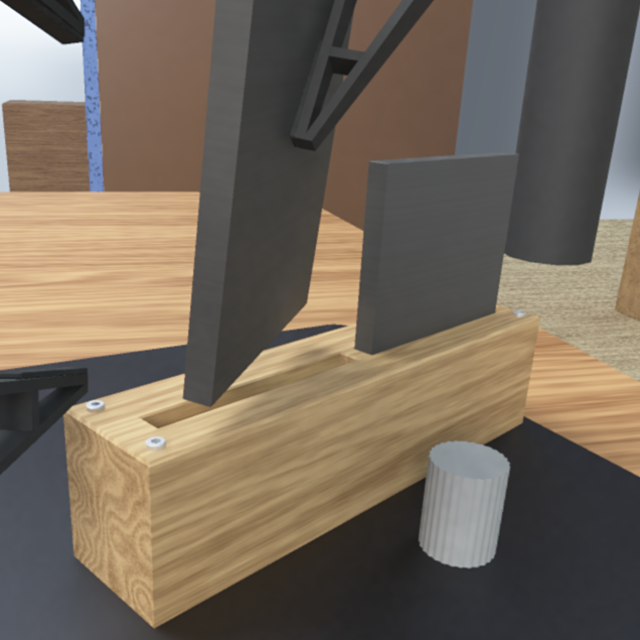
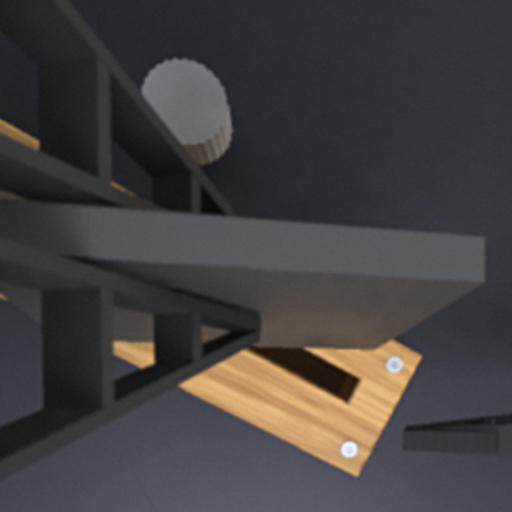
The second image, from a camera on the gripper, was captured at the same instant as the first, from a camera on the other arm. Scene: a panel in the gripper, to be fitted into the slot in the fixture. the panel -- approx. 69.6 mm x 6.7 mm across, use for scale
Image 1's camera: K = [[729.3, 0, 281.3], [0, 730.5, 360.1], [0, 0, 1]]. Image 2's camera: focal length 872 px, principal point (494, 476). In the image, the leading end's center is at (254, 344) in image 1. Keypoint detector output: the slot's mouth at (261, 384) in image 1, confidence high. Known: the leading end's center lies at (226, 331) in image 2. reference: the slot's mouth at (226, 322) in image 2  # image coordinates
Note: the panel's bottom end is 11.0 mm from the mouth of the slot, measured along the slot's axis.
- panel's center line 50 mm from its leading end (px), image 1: (280, 145)
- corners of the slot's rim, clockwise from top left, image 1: (140, 416), (340, 352), (359, 358), (158, 427)
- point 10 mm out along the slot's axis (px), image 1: (262, 348)
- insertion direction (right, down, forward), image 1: [-0.04, 0.93, 0.36]
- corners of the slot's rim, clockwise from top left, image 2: (93, 233), (360, 378), (347, 403), (79, 261)
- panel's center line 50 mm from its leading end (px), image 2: (230, 294)
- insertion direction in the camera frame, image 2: [-0.24, -0.15, 0.96]
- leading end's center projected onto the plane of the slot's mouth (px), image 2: (228, 331)
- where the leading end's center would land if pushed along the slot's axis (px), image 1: (253, 383)
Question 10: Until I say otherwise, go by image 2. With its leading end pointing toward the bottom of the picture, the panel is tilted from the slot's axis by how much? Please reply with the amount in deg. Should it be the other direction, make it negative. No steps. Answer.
7
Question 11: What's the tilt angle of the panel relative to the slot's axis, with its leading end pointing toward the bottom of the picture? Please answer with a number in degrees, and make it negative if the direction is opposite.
7
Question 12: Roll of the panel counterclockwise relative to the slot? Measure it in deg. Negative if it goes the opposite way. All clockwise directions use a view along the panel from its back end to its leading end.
27
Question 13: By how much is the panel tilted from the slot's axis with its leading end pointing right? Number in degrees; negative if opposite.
-4
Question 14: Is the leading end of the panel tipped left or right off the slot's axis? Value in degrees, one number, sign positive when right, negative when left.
-4
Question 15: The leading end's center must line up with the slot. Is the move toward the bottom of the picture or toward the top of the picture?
up
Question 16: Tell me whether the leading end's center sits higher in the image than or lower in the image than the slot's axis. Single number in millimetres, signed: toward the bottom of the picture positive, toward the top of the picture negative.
2.2
